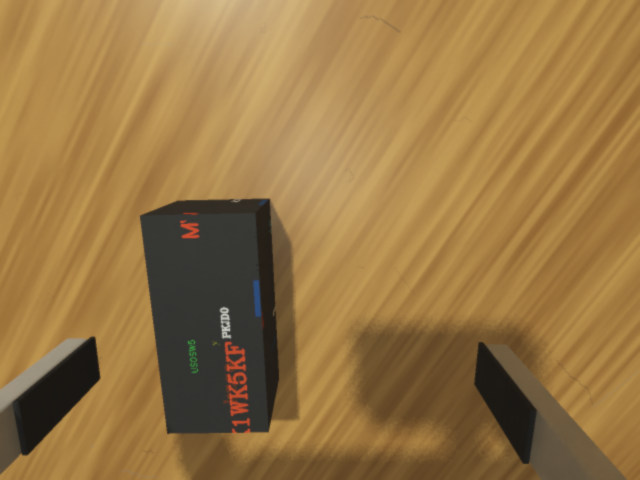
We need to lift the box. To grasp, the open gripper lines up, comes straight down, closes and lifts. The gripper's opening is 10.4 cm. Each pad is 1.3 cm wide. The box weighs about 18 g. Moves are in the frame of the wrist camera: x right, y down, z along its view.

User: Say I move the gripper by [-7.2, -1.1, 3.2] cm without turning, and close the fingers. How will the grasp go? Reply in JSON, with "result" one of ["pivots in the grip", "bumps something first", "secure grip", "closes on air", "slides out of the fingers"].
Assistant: {"result": "bumps something first"}

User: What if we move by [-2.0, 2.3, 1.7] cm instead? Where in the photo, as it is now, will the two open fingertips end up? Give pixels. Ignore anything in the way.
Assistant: [65, 413] and [392, 418]

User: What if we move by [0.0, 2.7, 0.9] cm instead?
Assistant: [115, 438] and [463, 444]
